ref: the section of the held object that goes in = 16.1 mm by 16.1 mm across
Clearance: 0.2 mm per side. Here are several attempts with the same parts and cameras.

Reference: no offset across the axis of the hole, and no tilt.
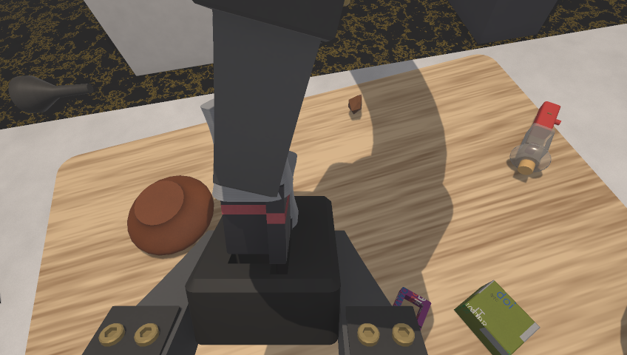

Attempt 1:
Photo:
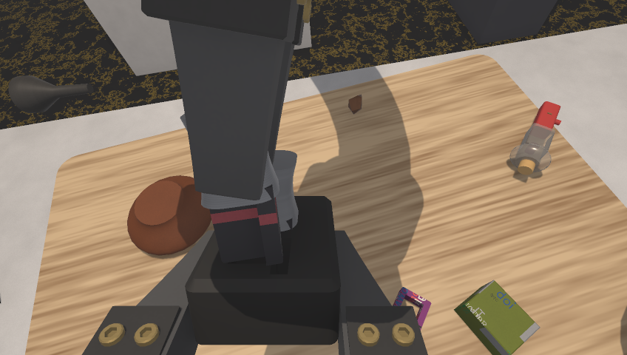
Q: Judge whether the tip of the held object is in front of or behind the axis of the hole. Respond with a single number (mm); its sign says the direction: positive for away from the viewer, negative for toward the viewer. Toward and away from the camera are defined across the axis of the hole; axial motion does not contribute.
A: 0.4
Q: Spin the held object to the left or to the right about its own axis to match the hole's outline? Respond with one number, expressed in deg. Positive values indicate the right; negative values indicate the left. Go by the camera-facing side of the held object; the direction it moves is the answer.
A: -8
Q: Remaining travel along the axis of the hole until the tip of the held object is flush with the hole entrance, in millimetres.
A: 1.3 mm

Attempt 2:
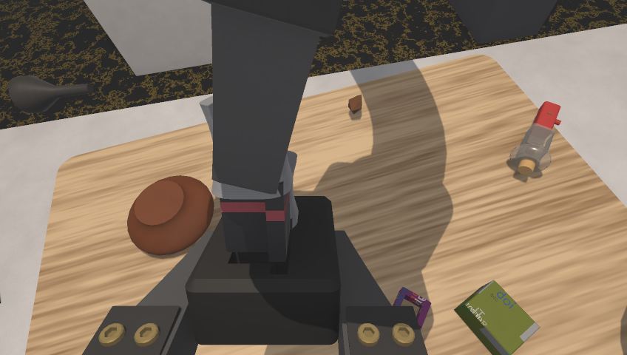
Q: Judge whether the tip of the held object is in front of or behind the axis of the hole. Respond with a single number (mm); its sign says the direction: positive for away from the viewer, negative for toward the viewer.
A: 0.0
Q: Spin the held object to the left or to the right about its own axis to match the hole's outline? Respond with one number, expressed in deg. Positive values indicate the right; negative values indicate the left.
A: 0
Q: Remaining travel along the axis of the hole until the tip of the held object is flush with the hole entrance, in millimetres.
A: 3.5 mm

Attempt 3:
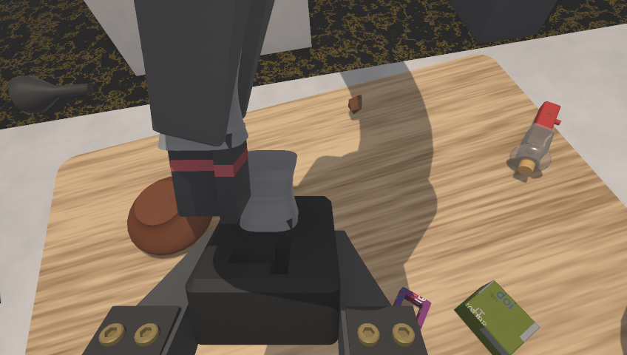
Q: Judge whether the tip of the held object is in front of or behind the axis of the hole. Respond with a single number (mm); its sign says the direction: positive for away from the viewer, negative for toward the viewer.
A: 3.1
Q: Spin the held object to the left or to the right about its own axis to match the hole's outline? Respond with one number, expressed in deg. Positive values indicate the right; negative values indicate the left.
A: 0
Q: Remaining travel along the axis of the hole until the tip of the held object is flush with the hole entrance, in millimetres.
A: 14.0 mm

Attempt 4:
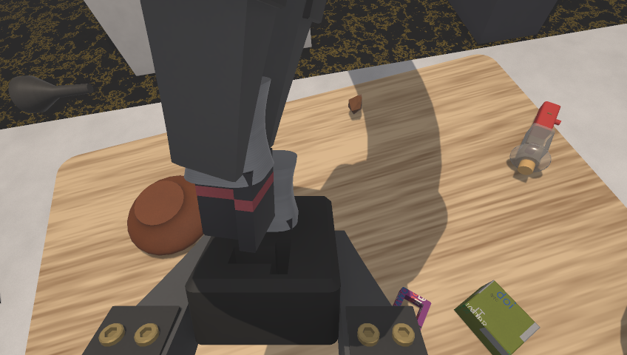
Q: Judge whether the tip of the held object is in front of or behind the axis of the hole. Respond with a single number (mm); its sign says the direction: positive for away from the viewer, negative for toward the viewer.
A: 1.3
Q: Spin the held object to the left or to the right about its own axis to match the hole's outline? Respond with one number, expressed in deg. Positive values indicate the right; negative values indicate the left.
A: 10
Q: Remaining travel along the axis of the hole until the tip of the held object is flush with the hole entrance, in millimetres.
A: 7.7 mm

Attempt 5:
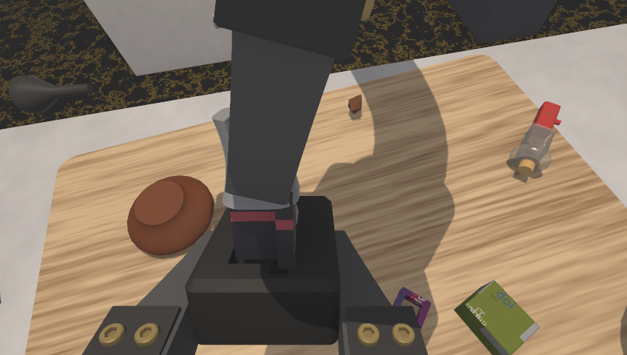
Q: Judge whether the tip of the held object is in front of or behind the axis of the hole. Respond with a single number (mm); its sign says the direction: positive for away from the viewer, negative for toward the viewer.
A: 1.0
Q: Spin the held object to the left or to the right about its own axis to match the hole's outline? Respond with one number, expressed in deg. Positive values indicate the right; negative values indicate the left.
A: -1
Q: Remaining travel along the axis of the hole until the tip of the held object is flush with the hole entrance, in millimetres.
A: 0.2 mm

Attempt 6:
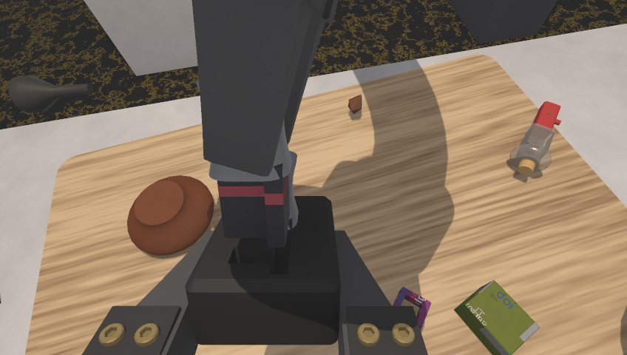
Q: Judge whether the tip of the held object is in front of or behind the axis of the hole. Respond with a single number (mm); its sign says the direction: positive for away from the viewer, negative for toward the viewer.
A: 0.0
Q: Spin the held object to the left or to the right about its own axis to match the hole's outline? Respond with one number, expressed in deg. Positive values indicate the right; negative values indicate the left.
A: 0
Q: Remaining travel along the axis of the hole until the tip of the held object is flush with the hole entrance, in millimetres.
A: 7.8 mm

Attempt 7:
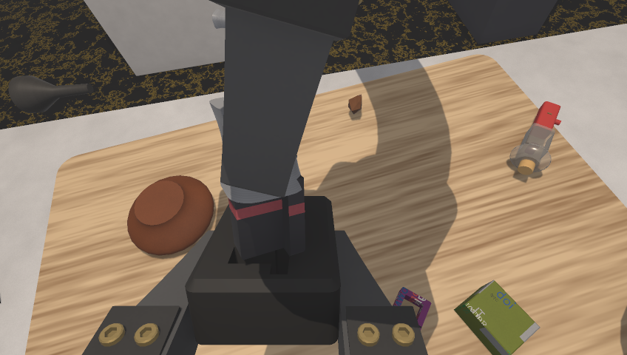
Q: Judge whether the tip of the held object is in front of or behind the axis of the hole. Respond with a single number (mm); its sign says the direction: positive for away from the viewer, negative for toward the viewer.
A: 0.1
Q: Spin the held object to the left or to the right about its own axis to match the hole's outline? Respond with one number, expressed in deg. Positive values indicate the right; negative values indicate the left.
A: -27
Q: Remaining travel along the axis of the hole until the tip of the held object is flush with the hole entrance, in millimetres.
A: 3.0 mm
